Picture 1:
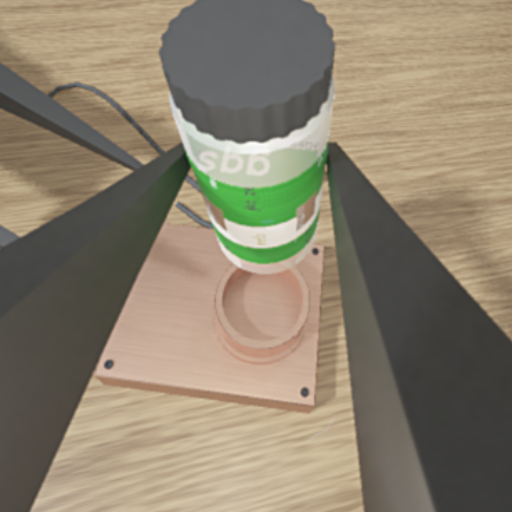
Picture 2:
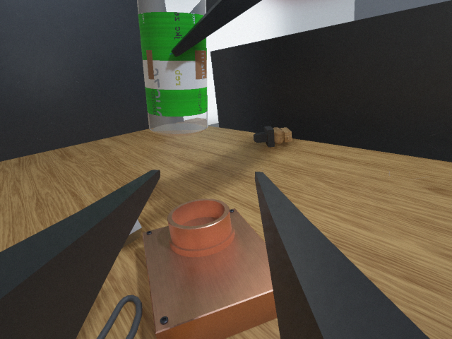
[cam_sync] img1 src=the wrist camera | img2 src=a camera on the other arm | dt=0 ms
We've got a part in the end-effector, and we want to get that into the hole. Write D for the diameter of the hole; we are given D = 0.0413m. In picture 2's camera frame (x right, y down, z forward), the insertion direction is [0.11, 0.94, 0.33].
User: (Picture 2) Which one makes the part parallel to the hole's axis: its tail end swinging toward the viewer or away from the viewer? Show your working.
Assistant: If it were straight, the part would be seen about 80° from end-on
It's seen about 76° from end-on
Its tail end leans 80 - 76 = 4° toward the viewer, so its bottom points away from the viewer
So: Away
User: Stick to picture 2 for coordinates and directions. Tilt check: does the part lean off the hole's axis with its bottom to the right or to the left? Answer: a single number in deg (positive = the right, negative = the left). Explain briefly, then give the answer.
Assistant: Bottom at [179, 129]
50 mm back along its center line: [174, 50]
If it were straight, that would be at [166, 51]
The difference has a component of 8.7 px to the right
At about 1.61 px/mm, that's 8.7 / 1.61 = 5.4 mm
Its tail end leans asin(5.4 / 50) = 6° that way, so its bottom points to the left
So: -6
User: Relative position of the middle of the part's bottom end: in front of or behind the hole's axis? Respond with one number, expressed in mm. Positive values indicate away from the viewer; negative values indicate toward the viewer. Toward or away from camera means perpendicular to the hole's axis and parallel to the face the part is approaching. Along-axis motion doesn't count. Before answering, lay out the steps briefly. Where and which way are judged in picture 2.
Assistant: Picture 2: bottom at [179, 129], hole at [198, 212]
Picture 1: bottom at [267, 225], hole at [263, 297]
Let g be the gap along the axis, d the offset away from picture 2's camera, and s the offset to the right in picture 2
s ≈ -4.1 mm
In picture 2 it looks 58.2 mm out along the axis: 0.89 g + 0.45 d = 58.2
In picture 1 it looks -2.4 mm across the axis (right is positive): 0.99 d - 0.16 s = -2.4
Solving: g = 67.0 mm, d = -3.1 mm
So: -3.1
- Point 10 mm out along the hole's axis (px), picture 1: [264, 290]
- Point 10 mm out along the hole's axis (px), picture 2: [196, 200]
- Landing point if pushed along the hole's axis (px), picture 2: [193, 214]
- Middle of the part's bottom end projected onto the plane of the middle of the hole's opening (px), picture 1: [259, 288]
